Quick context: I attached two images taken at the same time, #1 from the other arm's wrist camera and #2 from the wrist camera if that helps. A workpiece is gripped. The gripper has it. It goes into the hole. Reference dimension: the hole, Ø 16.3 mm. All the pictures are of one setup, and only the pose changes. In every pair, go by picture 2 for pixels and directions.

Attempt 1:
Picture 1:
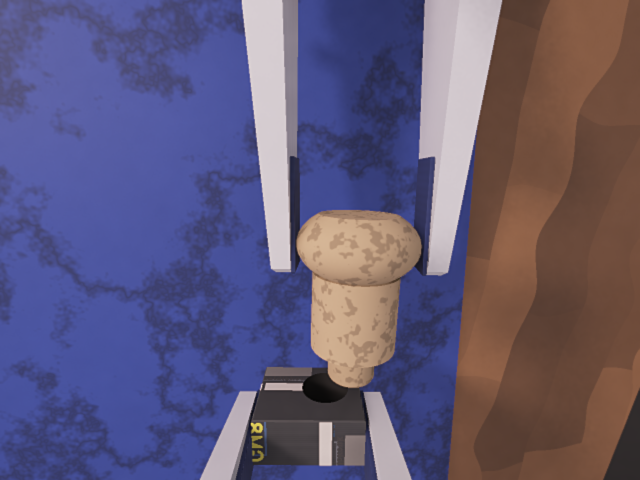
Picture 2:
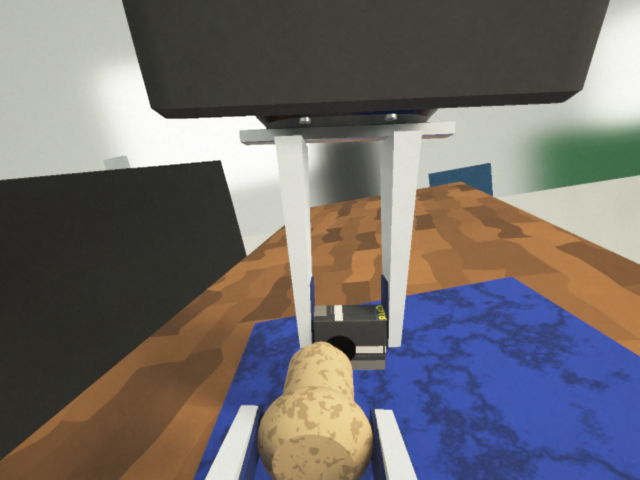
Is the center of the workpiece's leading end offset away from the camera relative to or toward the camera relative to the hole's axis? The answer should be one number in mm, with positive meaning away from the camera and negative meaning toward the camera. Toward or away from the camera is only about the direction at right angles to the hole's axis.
-1.6
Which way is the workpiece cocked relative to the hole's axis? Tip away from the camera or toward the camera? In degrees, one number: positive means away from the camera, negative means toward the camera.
-0.2
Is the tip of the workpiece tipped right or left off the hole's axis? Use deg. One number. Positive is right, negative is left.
1.3
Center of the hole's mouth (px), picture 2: (339, 350)
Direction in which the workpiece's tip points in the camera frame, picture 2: [0.05, -0.27, 0.96]
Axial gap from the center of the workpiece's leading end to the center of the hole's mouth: 6.6 mm

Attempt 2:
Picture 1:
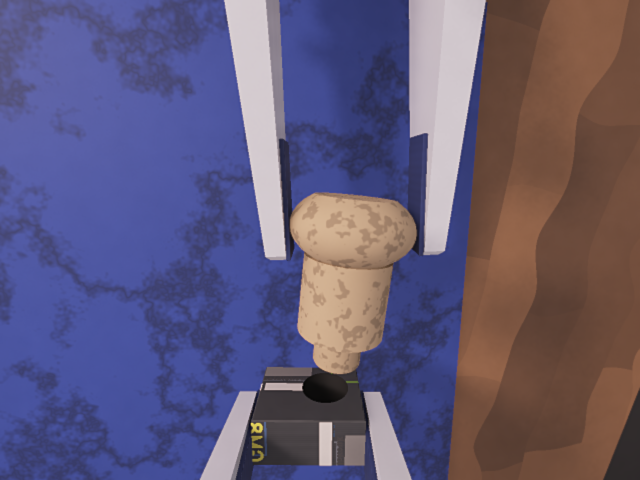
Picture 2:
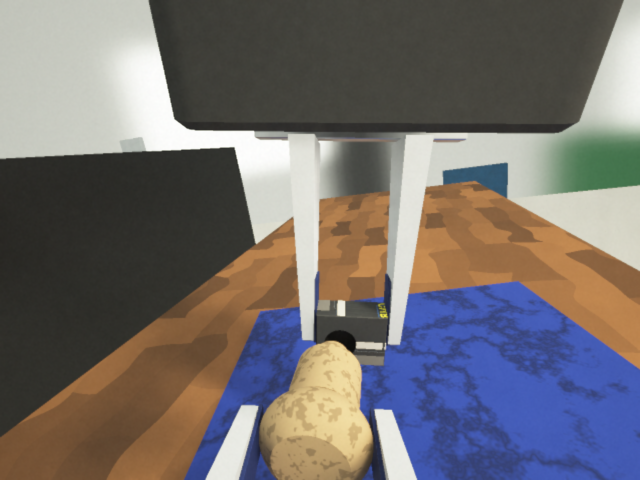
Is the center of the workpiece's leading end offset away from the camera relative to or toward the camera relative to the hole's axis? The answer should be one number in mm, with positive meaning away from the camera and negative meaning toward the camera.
-2.6
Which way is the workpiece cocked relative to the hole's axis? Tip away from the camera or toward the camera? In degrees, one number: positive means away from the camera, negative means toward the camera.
-0.1
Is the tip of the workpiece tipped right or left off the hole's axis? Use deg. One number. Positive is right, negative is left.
5.3
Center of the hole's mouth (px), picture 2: (340, 344)
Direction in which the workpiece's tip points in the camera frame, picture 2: [0.16, -0.29, 0.94]
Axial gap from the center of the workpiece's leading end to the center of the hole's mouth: 12.2 mm

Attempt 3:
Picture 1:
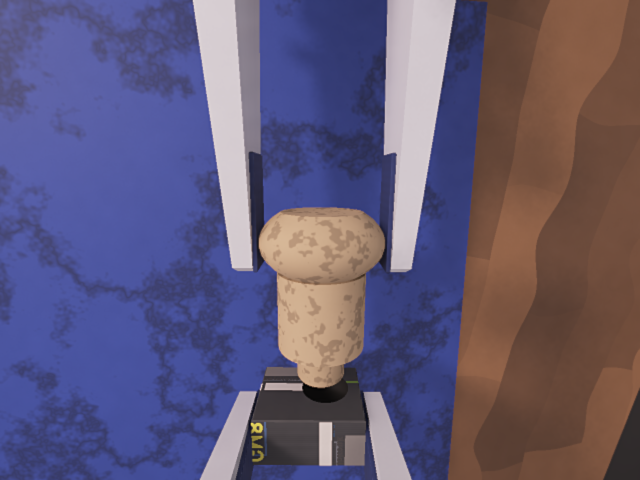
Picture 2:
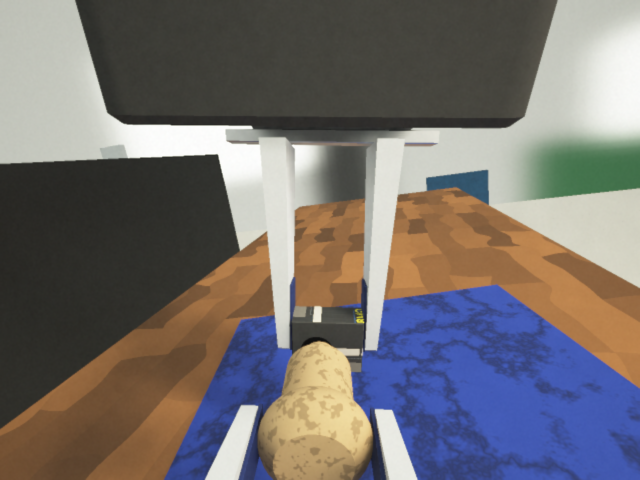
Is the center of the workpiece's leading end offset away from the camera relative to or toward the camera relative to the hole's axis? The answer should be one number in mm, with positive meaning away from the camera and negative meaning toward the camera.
-3.1
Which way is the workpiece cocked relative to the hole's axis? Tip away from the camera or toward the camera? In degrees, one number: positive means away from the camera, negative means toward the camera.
0.0
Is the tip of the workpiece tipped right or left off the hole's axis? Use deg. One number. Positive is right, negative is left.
0.0
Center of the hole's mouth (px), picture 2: (316, 351)
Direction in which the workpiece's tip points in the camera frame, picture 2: [0.03, -0.27, 0.96]
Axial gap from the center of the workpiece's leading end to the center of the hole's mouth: 7.6 mm

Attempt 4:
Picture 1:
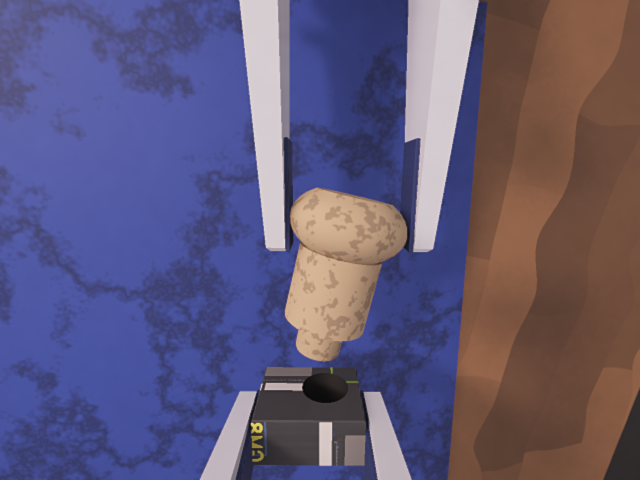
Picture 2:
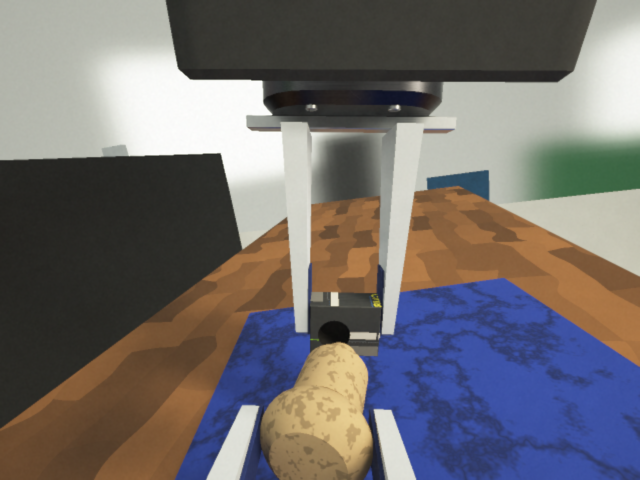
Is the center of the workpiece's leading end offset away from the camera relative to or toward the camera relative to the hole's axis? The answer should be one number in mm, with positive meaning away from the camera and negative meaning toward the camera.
3.2
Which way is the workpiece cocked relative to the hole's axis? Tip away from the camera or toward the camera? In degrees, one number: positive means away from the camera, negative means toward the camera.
0.1
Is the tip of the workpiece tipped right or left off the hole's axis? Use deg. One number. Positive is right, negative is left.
12.6
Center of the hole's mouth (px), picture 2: (334, 335)
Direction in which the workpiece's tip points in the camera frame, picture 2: [0.25, -0.27, 0.93]
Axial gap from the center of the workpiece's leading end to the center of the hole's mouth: 13.0 mm

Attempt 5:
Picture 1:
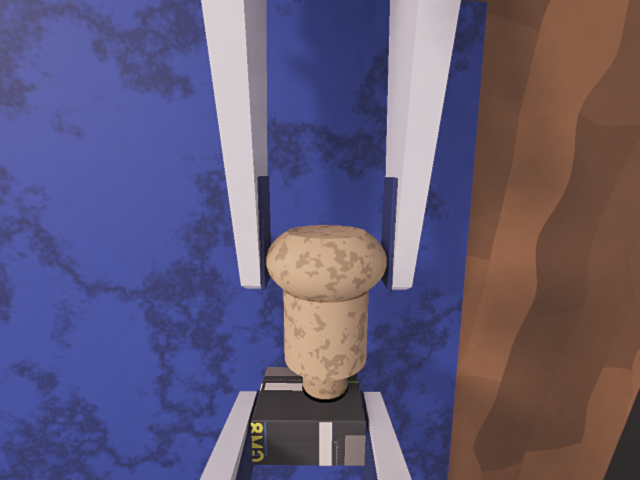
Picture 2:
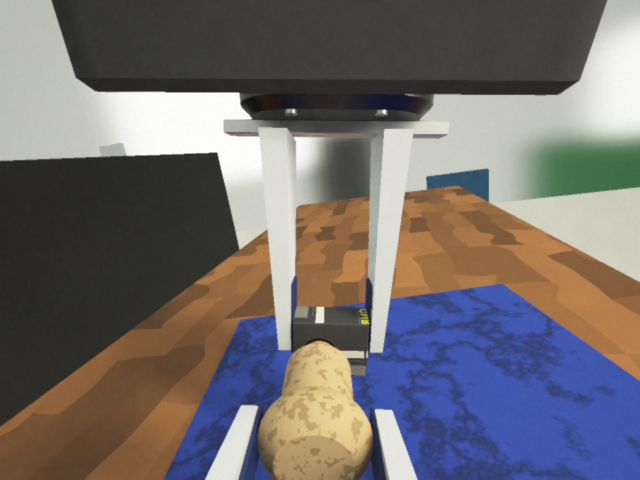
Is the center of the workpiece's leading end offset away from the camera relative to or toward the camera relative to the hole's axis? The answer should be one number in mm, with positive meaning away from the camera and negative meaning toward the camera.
0.0
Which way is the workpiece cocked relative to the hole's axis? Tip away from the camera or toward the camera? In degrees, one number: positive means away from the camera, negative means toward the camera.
-0.4
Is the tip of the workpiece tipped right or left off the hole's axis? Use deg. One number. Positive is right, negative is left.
-0.1
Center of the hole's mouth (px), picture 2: (319, 353)
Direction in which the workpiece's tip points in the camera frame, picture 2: [0.03, -0.28, 0.96]
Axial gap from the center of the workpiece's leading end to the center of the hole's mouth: 0.9 mm

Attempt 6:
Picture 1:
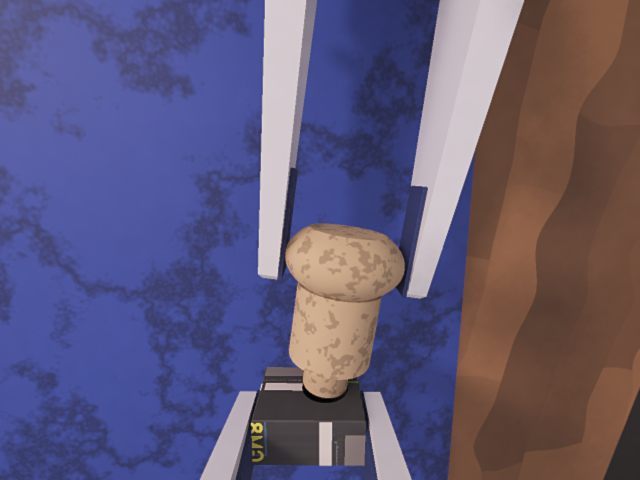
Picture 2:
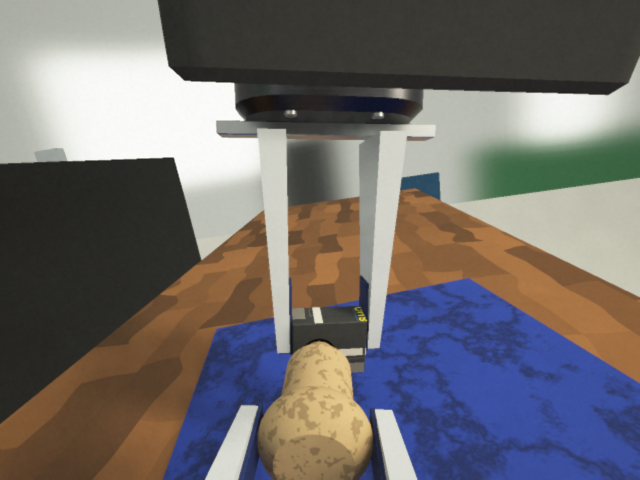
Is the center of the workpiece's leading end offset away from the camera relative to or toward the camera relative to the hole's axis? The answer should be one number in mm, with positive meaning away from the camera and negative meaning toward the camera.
0.0
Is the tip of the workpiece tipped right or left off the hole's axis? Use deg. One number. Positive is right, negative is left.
7.5
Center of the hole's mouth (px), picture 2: (318, 353)
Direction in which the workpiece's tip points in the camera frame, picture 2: [0.03, -0.27, 0.96]
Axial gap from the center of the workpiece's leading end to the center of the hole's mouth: 1.4 mm
